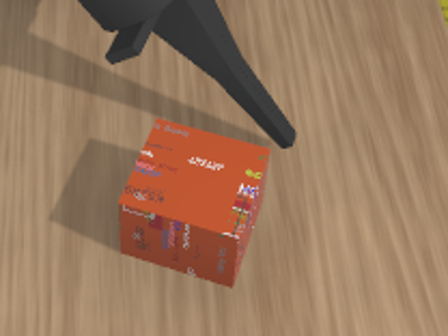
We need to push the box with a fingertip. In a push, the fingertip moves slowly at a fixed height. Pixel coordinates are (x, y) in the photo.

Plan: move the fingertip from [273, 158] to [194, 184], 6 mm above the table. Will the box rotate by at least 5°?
Yes.
